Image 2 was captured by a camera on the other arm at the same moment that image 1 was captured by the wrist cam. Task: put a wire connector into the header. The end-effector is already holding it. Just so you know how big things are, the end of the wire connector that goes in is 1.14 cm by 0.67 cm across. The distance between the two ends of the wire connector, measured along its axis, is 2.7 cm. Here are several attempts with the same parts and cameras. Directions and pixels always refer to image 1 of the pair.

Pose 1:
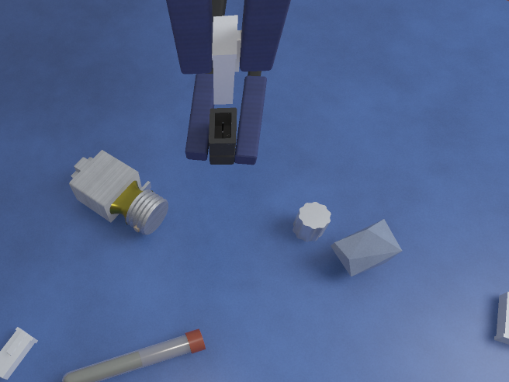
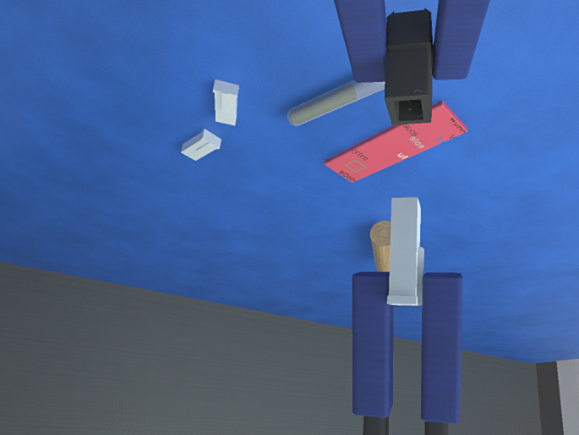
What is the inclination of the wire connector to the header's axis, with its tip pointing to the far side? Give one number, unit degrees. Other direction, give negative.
0
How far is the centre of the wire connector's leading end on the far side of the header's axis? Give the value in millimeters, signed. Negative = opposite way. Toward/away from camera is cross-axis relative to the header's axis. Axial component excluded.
0
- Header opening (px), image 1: [222, 125]

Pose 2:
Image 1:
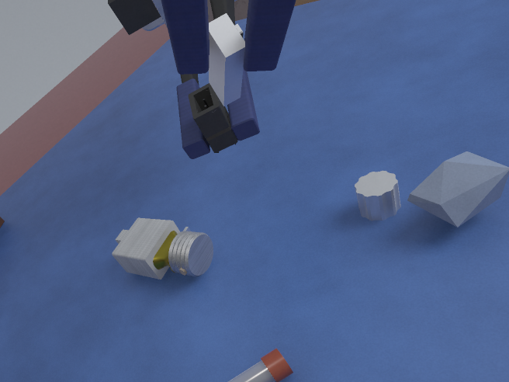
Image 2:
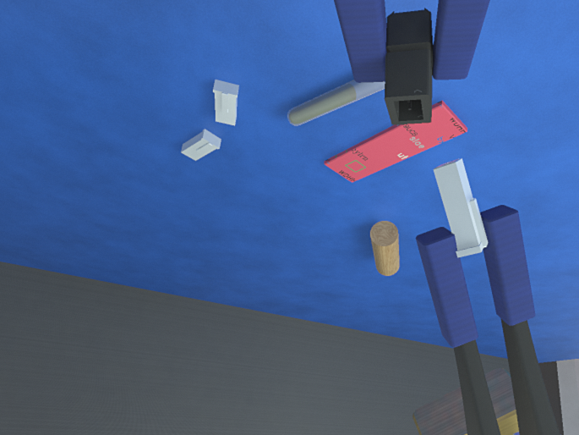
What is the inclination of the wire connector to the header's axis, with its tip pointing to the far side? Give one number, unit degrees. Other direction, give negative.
+24
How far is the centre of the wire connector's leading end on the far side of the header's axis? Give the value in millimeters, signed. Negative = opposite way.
-15
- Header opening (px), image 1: [203, 100]

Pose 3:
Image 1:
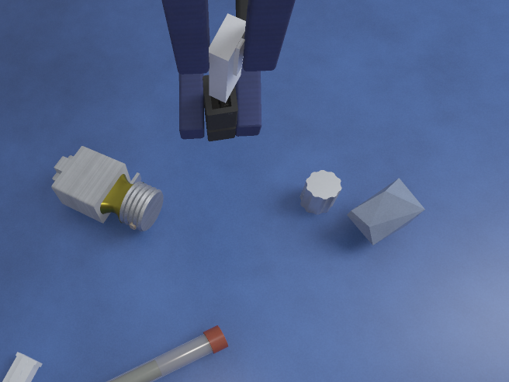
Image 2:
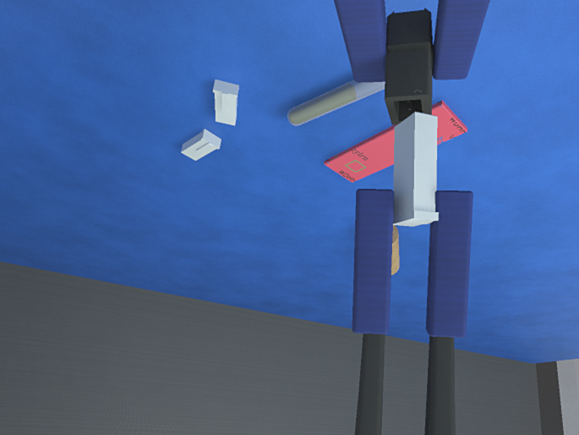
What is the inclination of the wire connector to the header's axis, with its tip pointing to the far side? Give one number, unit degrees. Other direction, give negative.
+3
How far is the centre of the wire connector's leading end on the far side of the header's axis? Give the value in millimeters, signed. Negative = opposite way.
+1
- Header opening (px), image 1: [220, 93]
